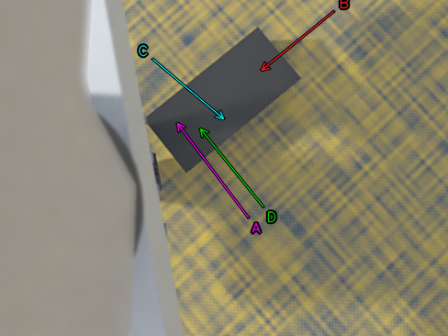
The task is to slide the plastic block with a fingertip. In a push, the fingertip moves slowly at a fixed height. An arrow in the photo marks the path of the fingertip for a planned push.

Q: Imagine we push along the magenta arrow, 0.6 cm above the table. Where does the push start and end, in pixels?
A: From [248, 217] to [177, 123]

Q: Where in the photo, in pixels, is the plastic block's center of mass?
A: [222, 101]

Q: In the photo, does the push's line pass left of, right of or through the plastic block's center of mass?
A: Left of it

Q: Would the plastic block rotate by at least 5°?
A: Yes
